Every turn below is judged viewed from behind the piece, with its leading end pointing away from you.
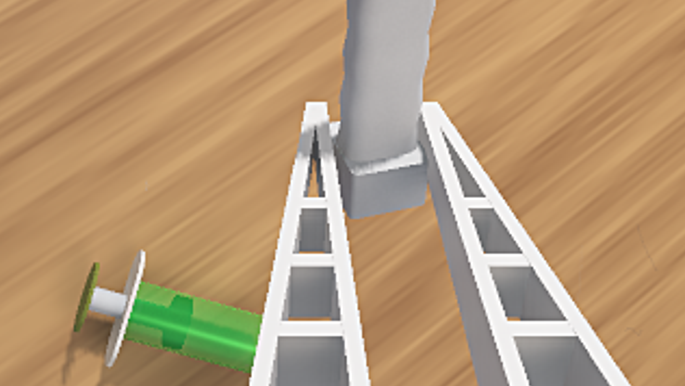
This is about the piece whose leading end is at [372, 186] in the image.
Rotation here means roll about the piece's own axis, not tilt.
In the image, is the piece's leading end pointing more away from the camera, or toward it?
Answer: Away
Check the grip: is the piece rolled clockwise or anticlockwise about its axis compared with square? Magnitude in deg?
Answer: 16° anticlockwise
